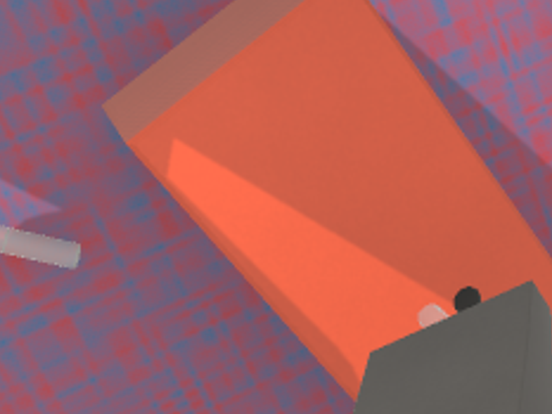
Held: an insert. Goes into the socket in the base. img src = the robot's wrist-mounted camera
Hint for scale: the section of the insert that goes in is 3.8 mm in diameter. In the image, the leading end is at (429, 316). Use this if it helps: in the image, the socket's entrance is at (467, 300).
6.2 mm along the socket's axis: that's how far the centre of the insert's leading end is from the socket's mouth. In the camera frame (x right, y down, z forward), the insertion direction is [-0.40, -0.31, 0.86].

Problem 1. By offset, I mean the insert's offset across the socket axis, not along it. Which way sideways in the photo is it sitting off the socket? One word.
left
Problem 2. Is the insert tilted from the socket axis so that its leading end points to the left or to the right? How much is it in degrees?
Hard to tell from this view: somewhere between 24° left and 13° right. A closer look or another angle would help.
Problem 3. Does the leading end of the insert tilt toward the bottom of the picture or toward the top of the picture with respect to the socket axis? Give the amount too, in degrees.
Can't tell exactly from this view: probably between 15° up and 22° down. A closer look or another angle would help.
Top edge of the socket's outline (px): (467, 287)
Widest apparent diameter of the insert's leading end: 26 px
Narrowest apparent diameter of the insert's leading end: 23 px
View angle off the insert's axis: 29°
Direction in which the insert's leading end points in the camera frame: [-0.40, -0.32, 0.86]
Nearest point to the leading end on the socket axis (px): (482, 313)
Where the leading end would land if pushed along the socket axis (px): (415, 302)
